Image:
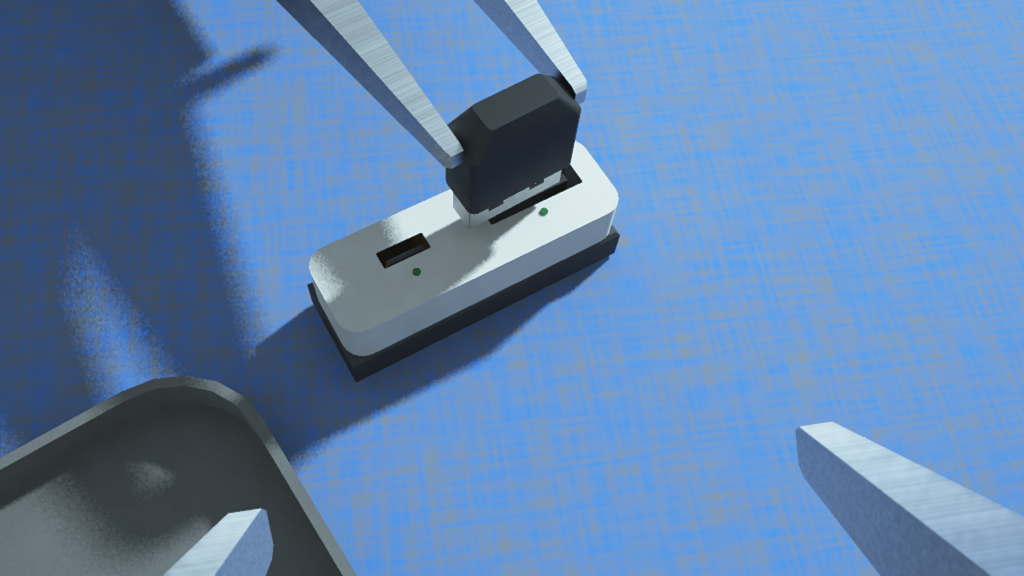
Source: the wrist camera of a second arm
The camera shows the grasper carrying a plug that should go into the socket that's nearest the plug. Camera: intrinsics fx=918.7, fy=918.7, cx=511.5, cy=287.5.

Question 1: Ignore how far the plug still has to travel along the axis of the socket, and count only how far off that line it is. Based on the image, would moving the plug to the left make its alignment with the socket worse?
Yes
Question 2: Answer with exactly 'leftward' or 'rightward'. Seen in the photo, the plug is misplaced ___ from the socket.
leftward
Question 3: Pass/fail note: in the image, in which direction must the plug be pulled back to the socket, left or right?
Right
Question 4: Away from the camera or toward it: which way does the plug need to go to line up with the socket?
away
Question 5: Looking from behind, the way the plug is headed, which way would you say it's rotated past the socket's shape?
Counterclockwise.
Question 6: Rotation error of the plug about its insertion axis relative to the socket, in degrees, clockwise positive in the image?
-3
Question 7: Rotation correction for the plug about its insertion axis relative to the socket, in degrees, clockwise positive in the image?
+3
